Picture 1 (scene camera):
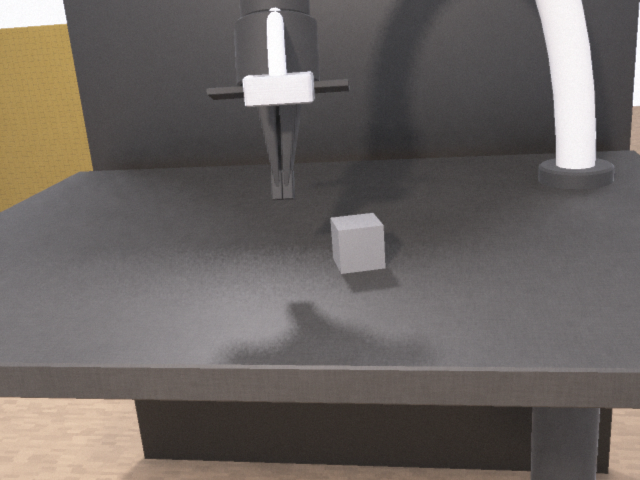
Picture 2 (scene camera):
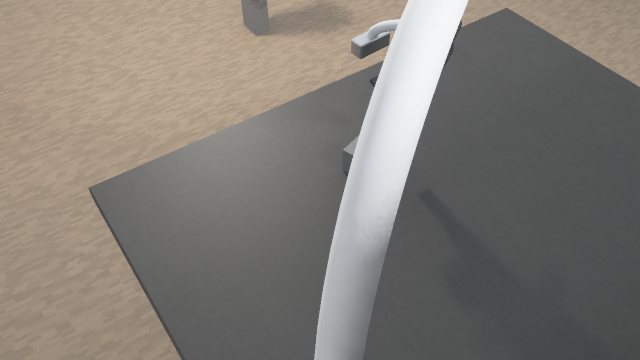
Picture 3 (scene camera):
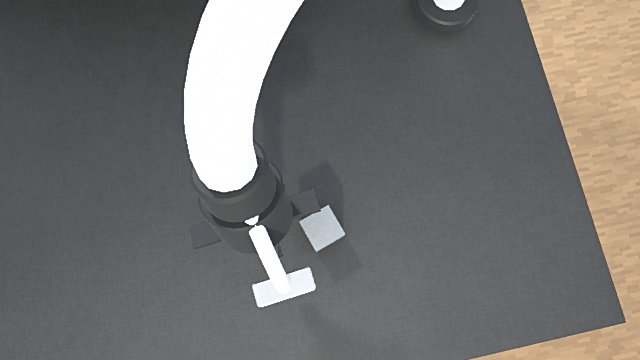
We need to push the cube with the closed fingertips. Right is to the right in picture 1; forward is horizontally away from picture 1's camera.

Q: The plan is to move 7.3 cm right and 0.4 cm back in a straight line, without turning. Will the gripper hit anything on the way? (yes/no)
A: no
